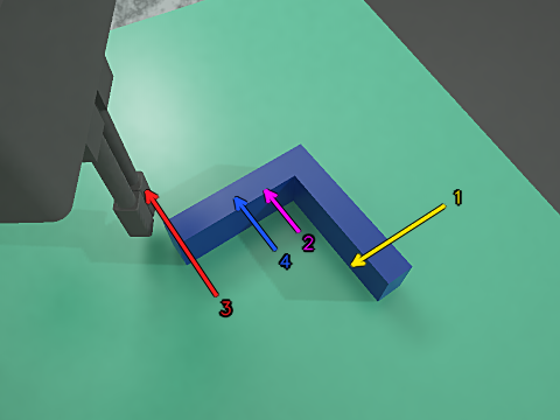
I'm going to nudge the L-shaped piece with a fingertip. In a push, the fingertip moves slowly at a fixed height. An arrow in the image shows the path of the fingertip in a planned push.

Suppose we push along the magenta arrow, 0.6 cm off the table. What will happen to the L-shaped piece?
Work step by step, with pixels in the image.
The push goes from (298, 231) to (266, 191).
In the image, it goes mostly up.
The center of mass is at (291, 216). Projected to the push's height, it's at (290, 222).
The push's line passes through the center of mass.
Pushing up, through the center of mass, slides it with almost no turn.
Answer: It slides along with almost no turn.
